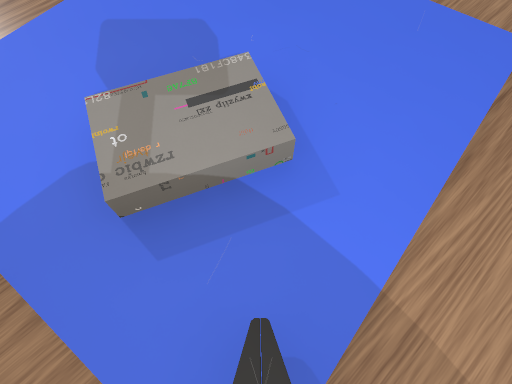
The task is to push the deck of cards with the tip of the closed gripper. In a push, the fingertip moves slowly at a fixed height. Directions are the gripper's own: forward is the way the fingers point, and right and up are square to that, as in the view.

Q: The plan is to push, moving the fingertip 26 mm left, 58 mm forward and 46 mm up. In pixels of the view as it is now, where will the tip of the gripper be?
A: [200, 154]

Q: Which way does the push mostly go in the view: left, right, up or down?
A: up

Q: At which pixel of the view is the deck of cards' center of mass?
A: [189, 128]

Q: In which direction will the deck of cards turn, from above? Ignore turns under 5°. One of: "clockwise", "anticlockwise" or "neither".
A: neither
